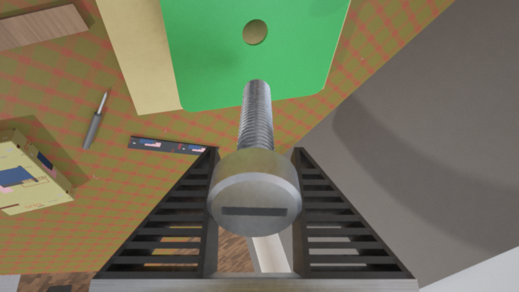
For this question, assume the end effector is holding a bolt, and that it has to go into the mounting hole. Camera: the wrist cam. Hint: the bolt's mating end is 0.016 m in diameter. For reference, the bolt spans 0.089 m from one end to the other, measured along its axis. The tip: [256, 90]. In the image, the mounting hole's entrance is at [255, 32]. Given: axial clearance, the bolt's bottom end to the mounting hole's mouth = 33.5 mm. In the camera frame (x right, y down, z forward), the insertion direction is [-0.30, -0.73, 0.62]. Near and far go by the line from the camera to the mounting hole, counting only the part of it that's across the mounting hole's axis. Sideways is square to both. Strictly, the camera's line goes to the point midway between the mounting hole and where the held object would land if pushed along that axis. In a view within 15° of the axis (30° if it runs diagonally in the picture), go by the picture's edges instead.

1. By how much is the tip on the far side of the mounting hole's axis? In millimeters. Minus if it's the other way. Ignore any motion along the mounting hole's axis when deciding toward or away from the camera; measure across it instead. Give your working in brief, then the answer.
Tip at [256, 90], mounting hole at [255, 32]
Gap along the axis ≈ 33.5 mm
Pushed straight in, it lands at [242, 60]
Its miss has a component of 16.9 px away from the camera
Scale that way ≈ 1.38 px/mm
Offset = 16.9 / 1.38 = 12.2 mm
Answer: 12.2
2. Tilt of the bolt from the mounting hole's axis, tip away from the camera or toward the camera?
Away
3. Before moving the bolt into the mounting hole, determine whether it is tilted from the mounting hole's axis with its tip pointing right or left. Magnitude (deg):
10° right
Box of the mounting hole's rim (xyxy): [242, 19, 268, 45]
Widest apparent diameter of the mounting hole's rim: 28 px
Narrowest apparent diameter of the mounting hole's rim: 24 px
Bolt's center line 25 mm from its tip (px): [256, 111]
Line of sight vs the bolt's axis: 25°
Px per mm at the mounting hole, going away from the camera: 1.5
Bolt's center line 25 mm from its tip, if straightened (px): [270, 119]
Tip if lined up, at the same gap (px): [272, 61]
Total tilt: 22°
